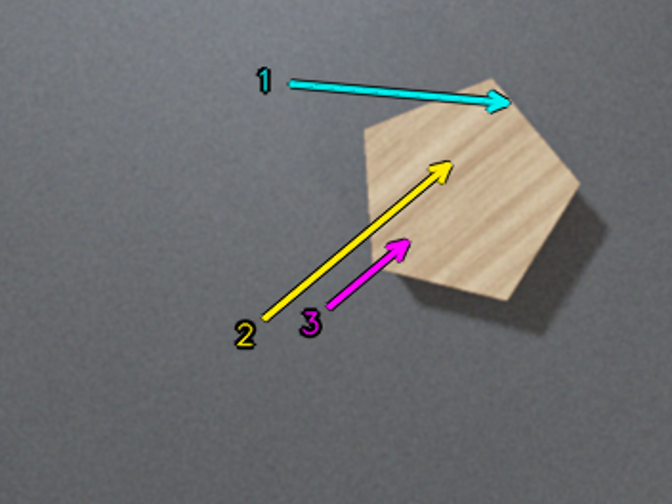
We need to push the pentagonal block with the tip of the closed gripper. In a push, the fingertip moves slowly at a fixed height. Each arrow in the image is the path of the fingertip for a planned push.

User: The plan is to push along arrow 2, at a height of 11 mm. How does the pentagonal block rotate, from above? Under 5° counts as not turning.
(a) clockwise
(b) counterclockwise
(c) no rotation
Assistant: a
